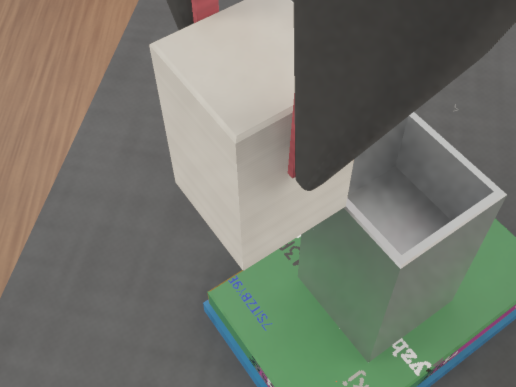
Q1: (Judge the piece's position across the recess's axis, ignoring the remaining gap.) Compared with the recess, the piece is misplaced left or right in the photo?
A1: Left
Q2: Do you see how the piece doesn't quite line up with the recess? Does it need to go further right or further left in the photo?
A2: It needs to go further right.
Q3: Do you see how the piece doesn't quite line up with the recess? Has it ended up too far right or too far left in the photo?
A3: It's ended up too far left.
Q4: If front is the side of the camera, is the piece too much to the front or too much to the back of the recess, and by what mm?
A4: Too much to the front, 10.2 mm.
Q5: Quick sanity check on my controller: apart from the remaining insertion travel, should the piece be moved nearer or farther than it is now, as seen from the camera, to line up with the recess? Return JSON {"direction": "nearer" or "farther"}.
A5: {"direction": "farther"}
